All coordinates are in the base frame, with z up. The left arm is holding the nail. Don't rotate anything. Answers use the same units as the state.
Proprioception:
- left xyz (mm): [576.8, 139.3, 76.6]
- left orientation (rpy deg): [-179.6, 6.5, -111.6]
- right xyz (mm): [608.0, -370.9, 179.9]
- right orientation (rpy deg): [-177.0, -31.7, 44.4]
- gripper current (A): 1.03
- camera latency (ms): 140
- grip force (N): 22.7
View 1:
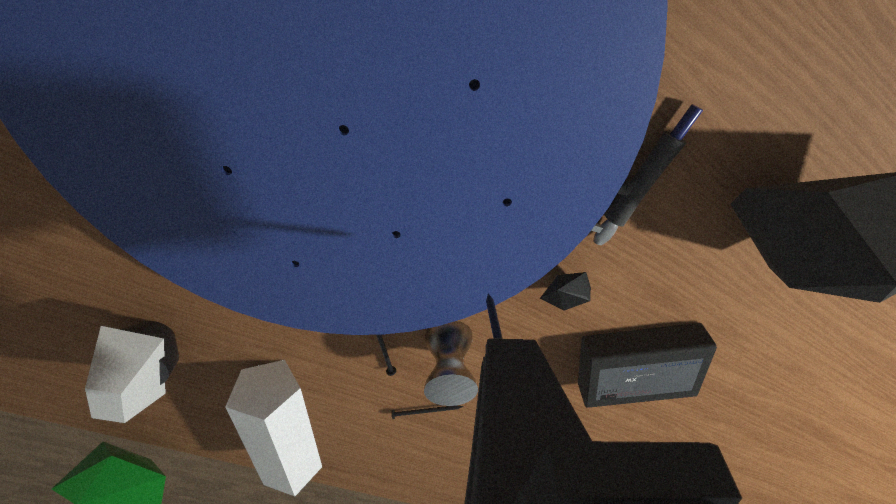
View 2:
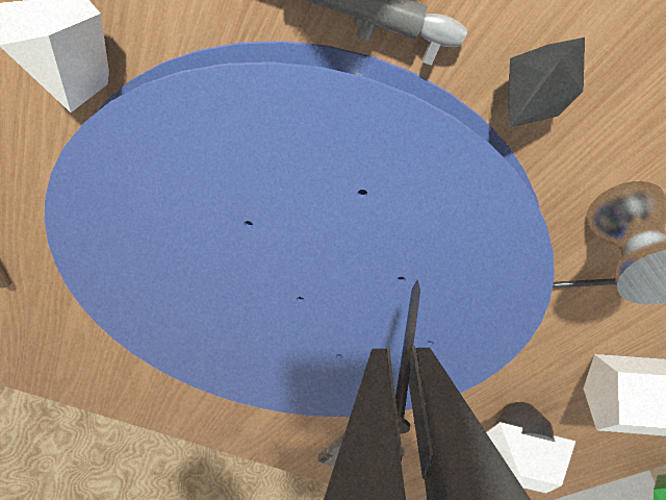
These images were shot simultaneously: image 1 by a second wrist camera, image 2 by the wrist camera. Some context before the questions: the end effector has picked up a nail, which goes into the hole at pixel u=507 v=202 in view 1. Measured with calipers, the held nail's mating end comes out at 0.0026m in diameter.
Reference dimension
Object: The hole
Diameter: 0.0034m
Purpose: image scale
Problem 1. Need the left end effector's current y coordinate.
139.3
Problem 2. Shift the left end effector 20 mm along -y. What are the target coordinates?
[576.8, 119.3, 76.6]
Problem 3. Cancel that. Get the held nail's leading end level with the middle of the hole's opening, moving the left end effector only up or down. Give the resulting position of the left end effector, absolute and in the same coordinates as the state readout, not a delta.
[576.8, 139.3, 47.5]
